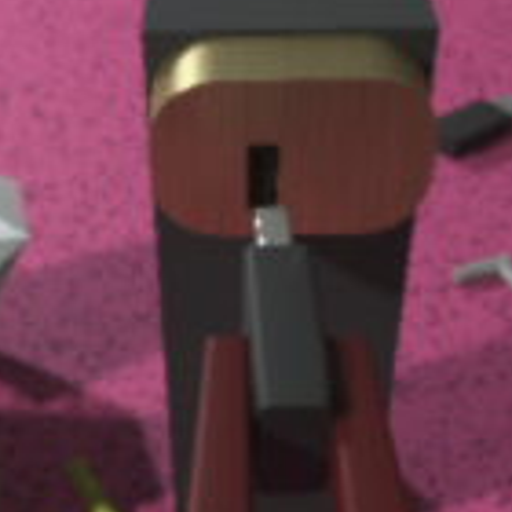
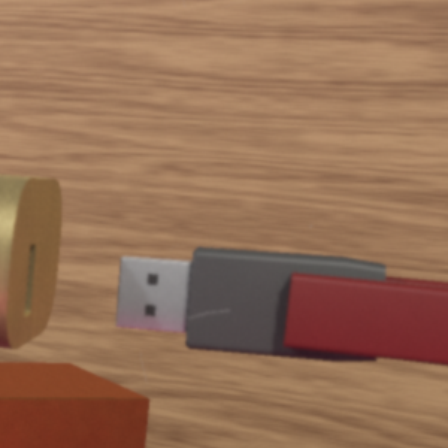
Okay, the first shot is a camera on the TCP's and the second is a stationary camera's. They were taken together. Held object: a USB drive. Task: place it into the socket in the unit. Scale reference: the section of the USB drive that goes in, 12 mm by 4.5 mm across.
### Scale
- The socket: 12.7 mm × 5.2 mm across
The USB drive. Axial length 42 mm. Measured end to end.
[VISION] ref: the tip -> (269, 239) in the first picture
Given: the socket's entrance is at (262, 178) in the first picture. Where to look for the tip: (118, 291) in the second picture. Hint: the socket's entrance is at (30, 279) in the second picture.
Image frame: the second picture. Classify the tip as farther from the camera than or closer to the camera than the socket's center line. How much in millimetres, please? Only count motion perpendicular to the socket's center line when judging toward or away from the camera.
farther, 1 mm
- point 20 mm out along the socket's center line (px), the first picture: (267, 255)
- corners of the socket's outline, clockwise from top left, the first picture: (246, 144), (280, 144), (278, 209), (246, 210)
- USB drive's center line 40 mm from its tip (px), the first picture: (292, 437)
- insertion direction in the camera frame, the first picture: [0.00, -0.65, 0.76]
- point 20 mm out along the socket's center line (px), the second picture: (145, 291)
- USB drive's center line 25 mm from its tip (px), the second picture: (269, 303)
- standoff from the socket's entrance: 16 mm
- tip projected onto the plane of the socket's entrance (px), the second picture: (30, 282)
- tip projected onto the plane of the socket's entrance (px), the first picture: (266, 180)
